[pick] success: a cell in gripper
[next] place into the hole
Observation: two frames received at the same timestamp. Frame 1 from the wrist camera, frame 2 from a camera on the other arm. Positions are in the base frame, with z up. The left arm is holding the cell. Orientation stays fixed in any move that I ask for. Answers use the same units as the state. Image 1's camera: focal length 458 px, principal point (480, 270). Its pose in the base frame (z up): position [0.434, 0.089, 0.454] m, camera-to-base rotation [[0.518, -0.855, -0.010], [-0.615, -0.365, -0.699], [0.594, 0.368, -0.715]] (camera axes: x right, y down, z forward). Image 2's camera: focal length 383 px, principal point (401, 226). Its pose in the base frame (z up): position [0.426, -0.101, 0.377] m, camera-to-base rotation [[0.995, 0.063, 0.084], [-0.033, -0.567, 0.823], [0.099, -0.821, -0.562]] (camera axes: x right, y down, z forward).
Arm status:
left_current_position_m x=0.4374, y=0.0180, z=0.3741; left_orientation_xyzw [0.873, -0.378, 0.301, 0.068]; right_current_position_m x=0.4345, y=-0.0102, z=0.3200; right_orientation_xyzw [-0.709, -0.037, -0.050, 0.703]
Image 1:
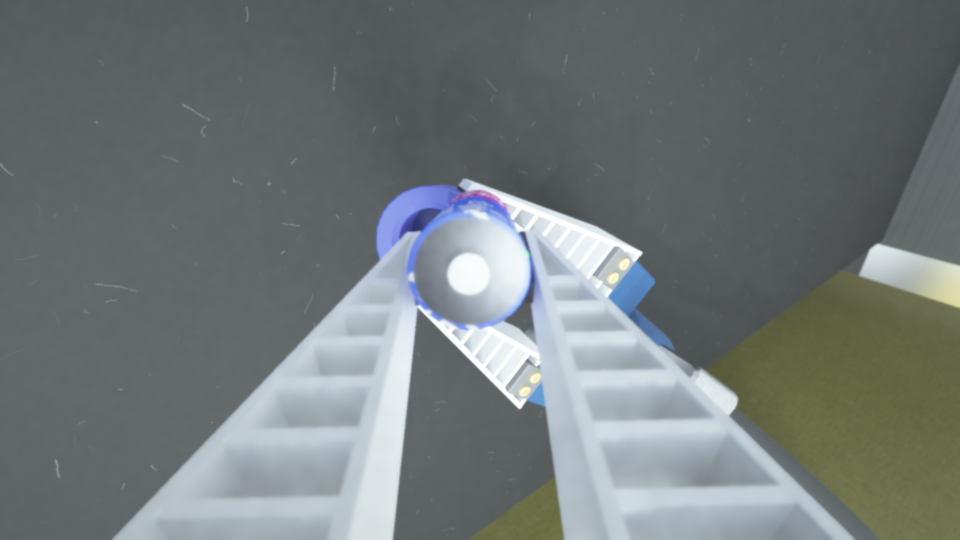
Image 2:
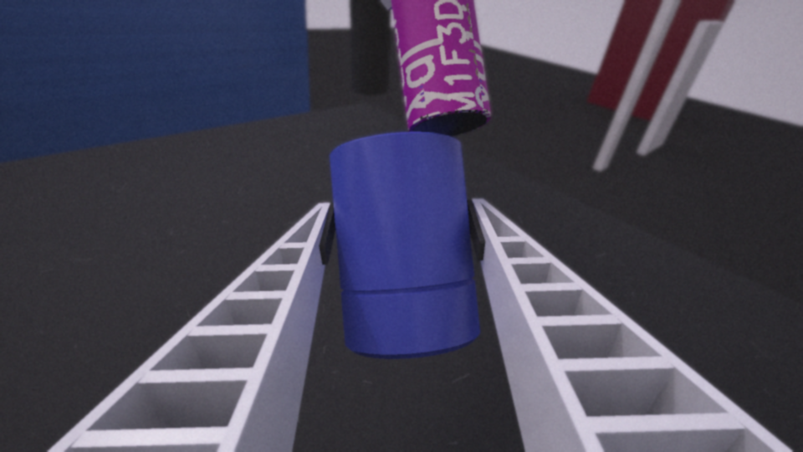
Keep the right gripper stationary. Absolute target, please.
x=0.4345, y=-0.0102, z=0.3200
